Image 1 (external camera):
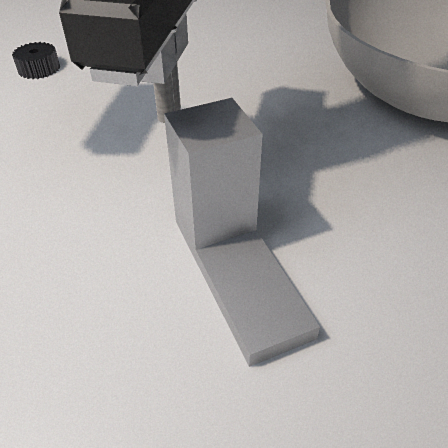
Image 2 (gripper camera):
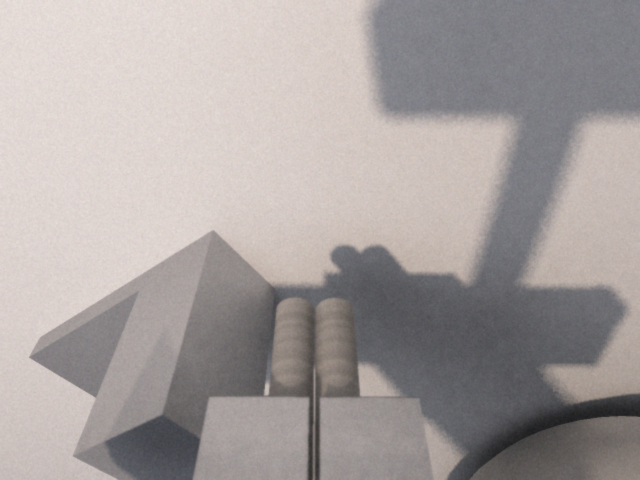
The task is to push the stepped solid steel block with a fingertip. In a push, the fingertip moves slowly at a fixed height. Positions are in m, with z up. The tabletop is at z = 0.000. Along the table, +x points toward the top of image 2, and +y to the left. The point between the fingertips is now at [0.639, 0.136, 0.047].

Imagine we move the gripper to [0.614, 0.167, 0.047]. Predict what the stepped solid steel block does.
It slides along with almost no turn.

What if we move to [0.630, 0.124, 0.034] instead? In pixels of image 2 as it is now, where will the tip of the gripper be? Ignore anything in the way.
[358, 298]

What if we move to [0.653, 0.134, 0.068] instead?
[323, 338]

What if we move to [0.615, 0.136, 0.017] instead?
[316, 295]
